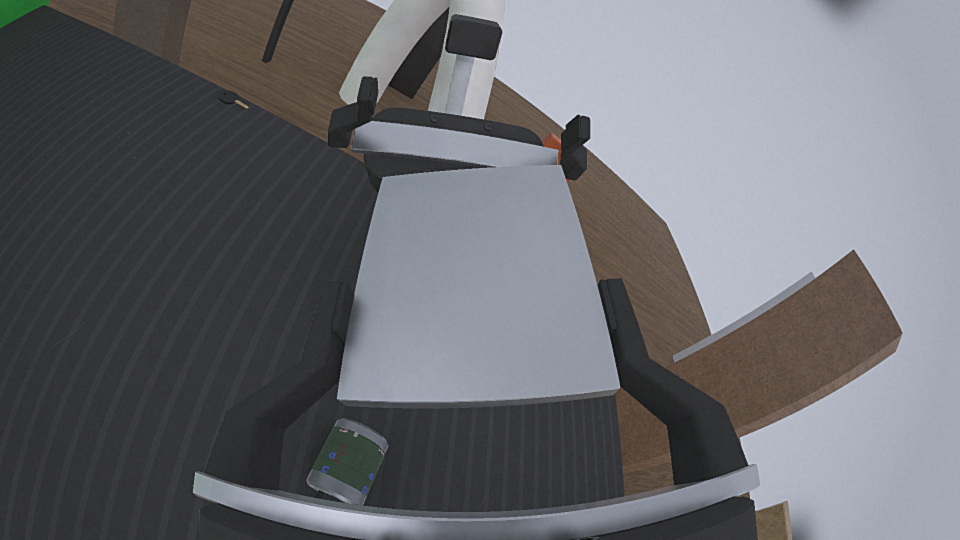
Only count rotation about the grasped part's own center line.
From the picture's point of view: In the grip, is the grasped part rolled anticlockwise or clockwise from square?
Anticlockwise

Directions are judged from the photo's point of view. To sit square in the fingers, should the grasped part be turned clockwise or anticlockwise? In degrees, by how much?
Clockwise, 4 degrees
